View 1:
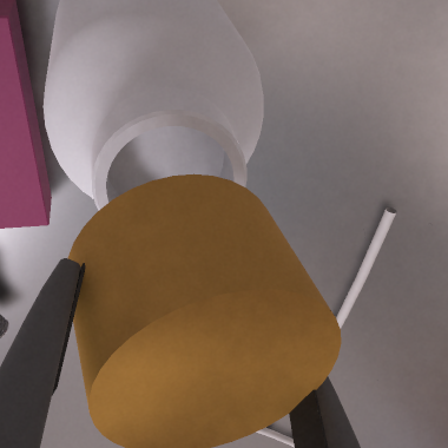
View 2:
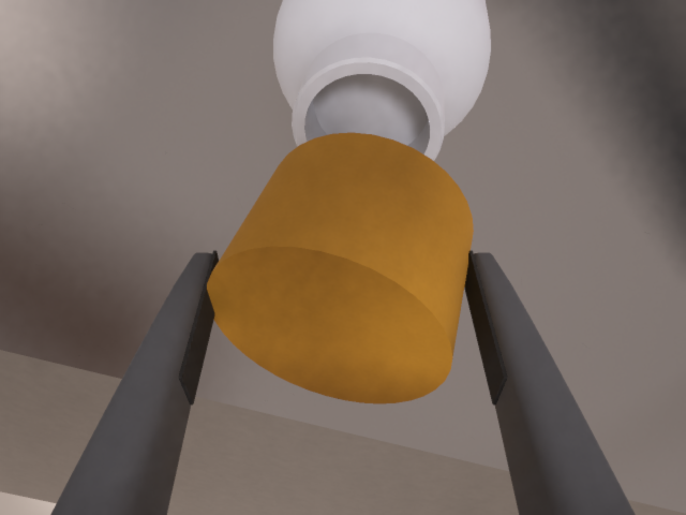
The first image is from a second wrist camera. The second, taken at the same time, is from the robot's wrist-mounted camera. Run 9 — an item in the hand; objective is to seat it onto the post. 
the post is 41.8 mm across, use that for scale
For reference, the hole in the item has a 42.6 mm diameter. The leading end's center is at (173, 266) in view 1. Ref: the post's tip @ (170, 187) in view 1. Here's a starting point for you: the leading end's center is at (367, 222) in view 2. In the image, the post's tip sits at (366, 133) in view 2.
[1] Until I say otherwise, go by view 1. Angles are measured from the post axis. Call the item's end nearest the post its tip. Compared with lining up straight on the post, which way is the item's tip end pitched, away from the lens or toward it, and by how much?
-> Toward the lens, 5°
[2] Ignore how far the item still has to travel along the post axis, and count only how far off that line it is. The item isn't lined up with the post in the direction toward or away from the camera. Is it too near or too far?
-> Too near
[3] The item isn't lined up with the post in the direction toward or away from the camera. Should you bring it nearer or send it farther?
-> Farther
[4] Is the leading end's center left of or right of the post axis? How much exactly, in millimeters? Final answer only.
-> Left, 3 mm
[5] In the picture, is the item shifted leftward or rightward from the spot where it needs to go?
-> It's shifted leftward.
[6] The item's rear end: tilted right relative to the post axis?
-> Yes
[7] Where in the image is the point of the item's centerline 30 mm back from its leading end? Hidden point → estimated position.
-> (216, 376)
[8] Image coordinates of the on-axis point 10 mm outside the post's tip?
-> (175, 207)
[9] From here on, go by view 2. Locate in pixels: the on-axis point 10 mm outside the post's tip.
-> (362, 155)
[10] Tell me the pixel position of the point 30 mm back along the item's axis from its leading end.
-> (326, 330)
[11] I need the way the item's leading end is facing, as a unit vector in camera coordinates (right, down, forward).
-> [0.28, -0.71, 0.64]
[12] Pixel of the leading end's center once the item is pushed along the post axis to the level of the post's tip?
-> (380, 134)
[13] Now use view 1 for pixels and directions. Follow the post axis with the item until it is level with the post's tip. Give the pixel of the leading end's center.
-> (158, 182)
